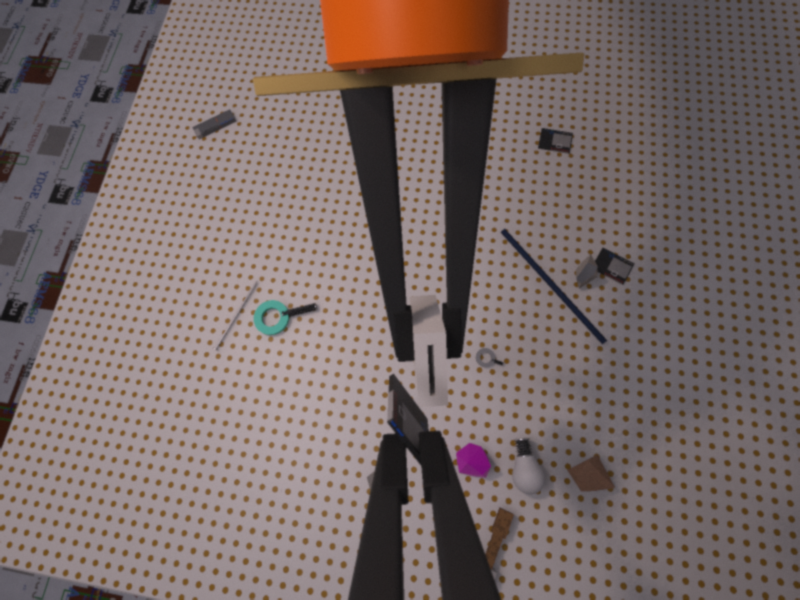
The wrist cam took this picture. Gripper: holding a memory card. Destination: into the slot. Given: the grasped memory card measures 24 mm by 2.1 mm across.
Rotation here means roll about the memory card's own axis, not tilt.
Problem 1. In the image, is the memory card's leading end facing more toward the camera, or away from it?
away
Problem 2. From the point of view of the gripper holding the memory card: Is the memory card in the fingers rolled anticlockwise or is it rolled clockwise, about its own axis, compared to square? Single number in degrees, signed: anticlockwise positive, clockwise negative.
+30
